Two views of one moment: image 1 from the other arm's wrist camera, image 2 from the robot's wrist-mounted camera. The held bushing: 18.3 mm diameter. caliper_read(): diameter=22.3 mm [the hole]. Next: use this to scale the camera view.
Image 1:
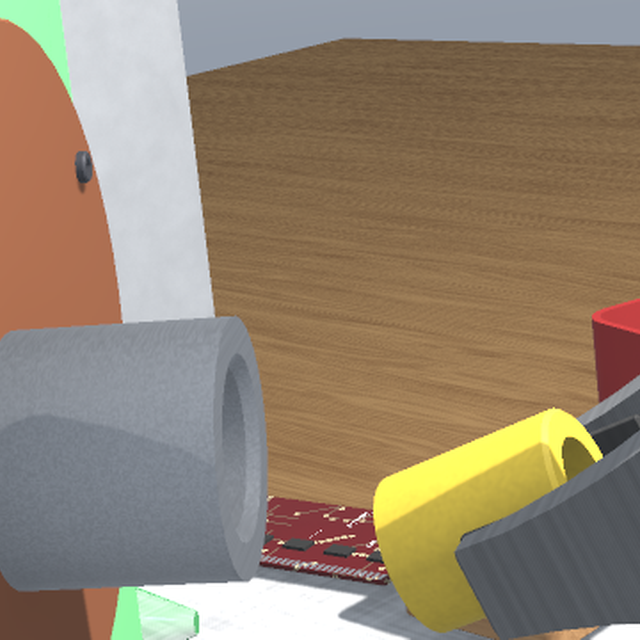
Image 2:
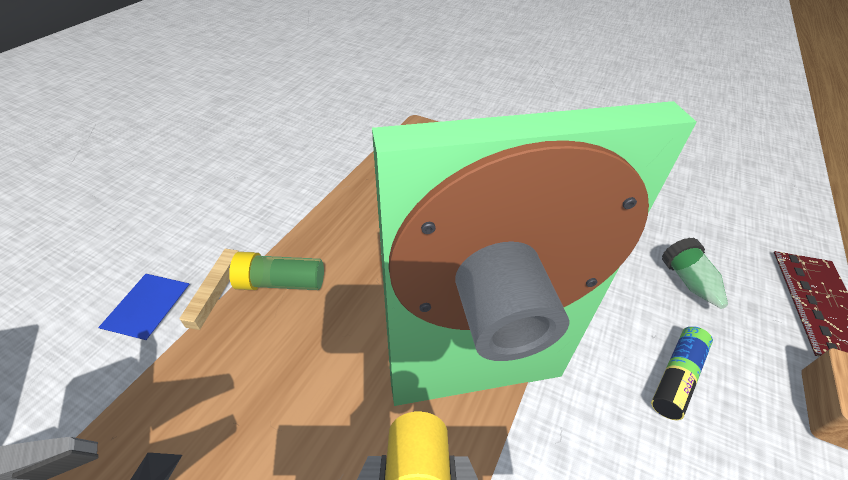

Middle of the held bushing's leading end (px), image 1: (418, 553)
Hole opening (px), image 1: (242, 447)
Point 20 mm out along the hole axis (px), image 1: (386, 439)
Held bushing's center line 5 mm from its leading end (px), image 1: (455, 538)
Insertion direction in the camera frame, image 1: [-0.98, 0.08, 0.17]
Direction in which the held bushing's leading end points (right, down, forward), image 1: [-0.82, 0.42, 0.39]
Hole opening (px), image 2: (522, 336)
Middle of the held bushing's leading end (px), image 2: (418, 433)
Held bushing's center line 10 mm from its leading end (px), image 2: (417, 461)
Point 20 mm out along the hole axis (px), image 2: (542, 386)
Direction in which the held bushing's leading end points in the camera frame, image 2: [0.00, -0.40, 0.92]
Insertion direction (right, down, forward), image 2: [-0.19, -0.72, 0.67]
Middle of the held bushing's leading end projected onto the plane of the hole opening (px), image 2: (403, 352)
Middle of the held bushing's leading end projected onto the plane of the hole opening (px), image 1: (172, 564)
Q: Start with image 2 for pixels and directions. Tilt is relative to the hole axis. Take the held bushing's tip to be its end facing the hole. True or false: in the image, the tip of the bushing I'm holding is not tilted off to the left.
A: True
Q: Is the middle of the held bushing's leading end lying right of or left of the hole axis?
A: Left
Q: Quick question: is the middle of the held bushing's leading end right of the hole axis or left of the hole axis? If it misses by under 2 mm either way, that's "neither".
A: Left
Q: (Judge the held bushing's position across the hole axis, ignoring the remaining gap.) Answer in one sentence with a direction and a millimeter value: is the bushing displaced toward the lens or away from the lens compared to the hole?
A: It is displaced 12.2 mm toward the lens.
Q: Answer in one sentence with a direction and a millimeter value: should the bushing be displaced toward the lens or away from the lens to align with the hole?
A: It should be displaced 12.2 mm away from the lens.
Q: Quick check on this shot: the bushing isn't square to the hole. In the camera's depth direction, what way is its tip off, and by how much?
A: Away from the camera, 25°
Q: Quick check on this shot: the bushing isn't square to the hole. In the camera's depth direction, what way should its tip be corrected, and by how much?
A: Toward the camera, 25°
